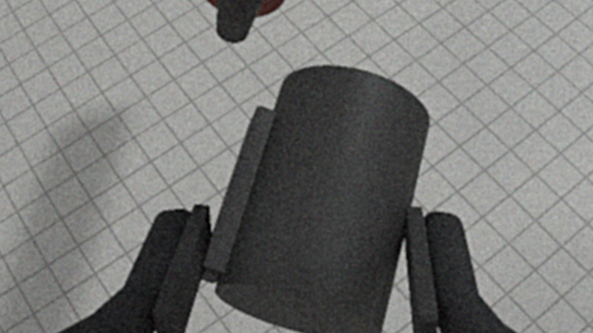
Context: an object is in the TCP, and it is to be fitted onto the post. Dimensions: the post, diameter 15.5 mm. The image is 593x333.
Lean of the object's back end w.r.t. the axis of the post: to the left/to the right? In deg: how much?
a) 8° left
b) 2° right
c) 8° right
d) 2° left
a
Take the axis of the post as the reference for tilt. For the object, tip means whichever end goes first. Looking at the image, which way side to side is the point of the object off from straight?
Right
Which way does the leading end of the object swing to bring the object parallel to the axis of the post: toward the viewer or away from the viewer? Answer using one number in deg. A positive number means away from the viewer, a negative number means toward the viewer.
11
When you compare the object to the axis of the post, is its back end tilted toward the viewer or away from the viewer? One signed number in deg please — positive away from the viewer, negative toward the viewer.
11
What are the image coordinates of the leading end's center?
[355, 106]
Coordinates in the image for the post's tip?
[231, 32]
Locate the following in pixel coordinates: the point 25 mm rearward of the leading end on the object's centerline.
[306, 281]
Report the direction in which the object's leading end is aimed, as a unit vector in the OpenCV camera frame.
[0.24, -0.82, 0.52]
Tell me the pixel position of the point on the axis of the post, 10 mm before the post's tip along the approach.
[220, 86]
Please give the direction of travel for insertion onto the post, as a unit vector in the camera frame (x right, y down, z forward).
[0.07, -0.74, 0.66]
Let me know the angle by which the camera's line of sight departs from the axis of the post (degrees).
48°
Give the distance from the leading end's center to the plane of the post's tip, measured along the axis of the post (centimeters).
1.16 cm
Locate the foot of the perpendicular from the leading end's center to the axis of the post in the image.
[218, 95]
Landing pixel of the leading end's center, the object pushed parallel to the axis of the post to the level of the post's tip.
[360, 42]
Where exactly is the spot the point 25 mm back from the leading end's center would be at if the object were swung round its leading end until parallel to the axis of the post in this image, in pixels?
[341, 274]
